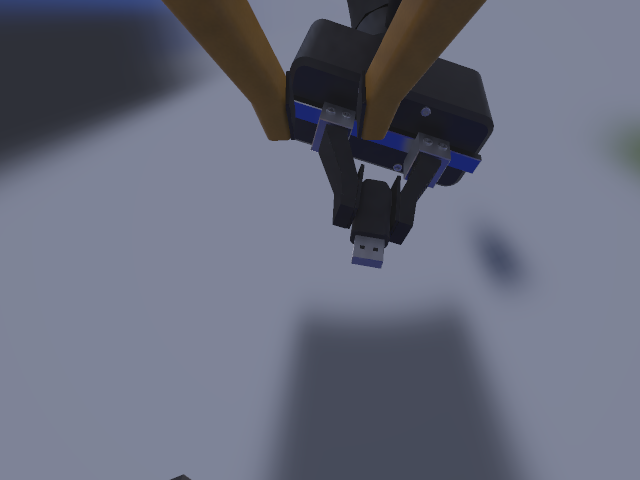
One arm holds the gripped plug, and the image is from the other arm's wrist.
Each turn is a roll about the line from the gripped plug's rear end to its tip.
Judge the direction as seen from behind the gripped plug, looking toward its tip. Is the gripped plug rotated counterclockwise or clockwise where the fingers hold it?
Clockwise
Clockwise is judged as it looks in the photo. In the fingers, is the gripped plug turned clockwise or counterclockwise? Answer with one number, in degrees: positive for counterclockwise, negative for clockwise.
10
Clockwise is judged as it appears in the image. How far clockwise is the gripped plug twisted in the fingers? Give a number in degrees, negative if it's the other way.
-10
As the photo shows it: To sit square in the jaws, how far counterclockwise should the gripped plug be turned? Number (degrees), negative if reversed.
-10
